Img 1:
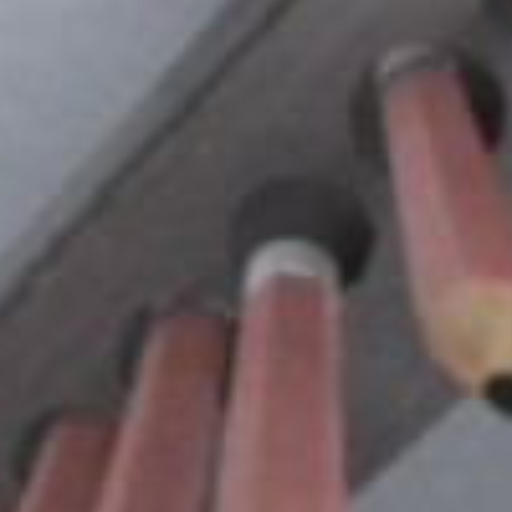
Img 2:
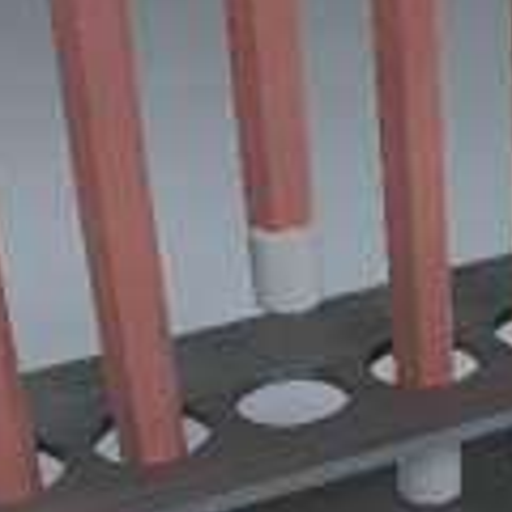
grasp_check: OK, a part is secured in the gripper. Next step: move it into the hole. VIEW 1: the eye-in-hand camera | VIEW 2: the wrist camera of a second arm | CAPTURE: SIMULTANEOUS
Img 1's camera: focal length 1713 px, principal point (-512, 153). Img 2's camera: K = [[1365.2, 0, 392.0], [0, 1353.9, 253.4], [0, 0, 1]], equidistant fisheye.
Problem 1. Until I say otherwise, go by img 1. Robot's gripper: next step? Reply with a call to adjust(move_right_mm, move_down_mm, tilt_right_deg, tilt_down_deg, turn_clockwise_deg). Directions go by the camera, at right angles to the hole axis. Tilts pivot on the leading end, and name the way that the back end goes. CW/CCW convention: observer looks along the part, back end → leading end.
adjust(0.5, -0.8, 0, 0, 0)
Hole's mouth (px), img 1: (300, 240)
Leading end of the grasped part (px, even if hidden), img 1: (292, 277)
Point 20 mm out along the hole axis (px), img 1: (298, 292)
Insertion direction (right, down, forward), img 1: [0.43, -0.21, 0.88]
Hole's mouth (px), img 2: (291, 394)
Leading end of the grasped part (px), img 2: (289, 304)
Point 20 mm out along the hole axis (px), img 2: (275, 245)
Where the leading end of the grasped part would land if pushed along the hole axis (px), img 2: (298, 392)
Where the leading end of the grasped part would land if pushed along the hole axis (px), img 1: (294, 246)
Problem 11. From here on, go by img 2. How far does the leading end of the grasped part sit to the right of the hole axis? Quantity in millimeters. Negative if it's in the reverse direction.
1
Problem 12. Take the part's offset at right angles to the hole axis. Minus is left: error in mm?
1 mm
